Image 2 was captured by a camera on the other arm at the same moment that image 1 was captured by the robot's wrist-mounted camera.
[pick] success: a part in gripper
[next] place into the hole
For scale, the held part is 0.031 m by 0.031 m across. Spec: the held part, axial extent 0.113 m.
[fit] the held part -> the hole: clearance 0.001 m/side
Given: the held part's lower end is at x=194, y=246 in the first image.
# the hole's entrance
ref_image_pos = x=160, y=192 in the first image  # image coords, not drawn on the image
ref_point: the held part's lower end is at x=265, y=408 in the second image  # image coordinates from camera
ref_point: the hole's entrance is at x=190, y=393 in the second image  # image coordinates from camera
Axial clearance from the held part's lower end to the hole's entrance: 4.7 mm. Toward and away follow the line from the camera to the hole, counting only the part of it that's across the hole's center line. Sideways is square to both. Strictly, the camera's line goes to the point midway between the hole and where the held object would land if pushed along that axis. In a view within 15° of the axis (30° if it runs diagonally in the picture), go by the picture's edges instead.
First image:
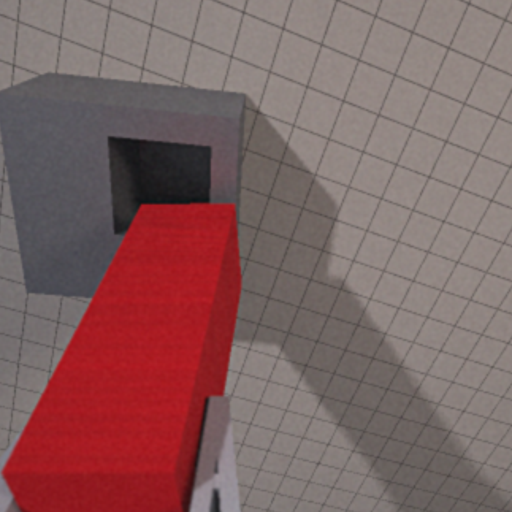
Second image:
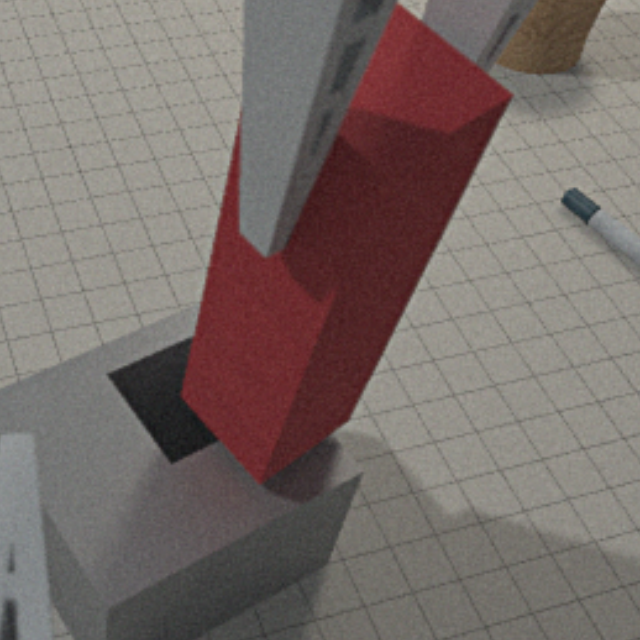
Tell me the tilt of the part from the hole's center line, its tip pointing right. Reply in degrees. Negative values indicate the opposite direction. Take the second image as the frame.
-2.9
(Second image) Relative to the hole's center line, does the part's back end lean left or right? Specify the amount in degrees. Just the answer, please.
right, 2.9°
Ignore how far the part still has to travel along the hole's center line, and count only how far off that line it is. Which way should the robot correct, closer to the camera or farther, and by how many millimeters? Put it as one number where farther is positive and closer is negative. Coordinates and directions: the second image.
+4.1 mm
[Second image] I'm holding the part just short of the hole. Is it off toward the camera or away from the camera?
It's off toward the camera.
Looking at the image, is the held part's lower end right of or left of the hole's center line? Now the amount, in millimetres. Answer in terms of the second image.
right, 19.8 mm
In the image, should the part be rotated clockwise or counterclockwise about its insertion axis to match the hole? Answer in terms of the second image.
clockwise
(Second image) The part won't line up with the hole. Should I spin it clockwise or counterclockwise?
Spin it 7.0° clockwise.
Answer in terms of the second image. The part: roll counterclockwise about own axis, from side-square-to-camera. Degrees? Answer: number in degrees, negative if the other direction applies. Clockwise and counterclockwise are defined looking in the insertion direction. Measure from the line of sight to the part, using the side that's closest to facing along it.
-32.0
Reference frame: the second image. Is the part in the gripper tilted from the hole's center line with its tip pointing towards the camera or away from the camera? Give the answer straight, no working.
away
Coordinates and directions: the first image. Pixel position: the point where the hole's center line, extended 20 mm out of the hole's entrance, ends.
x=150, y=211
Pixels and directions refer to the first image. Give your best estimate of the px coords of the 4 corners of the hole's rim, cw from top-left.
x=107, y=136, x=211, y=146, x=208, y=242, x=114, y=234
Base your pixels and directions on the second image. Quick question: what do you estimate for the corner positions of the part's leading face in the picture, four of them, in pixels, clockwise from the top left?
x=181, y=396, x=270, y=338, x=349, y=421, x=259, y=485
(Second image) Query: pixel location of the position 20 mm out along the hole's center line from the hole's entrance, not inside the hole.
x=197, y=345
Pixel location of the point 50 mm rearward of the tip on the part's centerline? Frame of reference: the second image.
x=305, y=295
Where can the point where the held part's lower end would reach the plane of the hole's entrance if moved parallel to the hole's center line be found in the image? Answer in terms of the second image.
x=262, y=419
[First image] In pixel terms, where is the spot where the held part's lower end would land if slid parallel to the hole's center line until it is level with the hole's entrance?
x=195, y=241
